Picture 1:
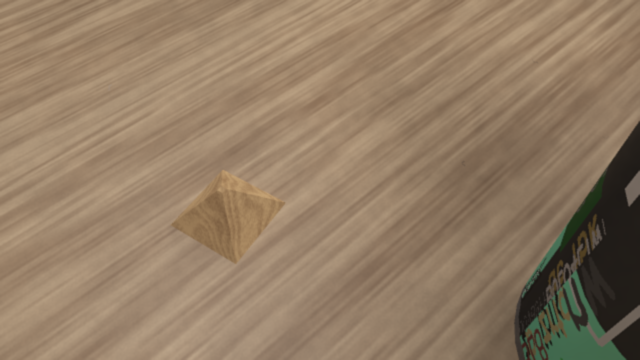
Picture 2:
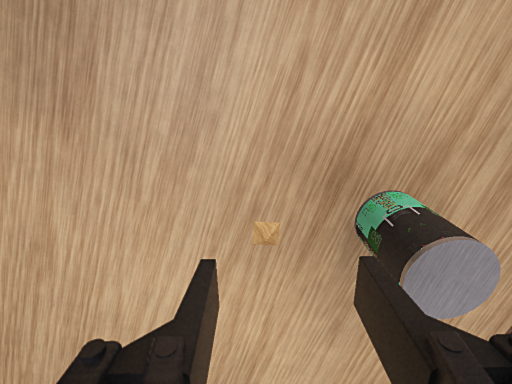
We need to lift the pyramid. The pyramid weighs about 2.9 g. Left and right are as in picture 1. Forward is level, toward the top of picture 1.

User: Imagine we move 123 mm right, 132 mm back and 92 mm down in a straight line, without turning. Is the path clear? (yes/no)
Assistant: yes
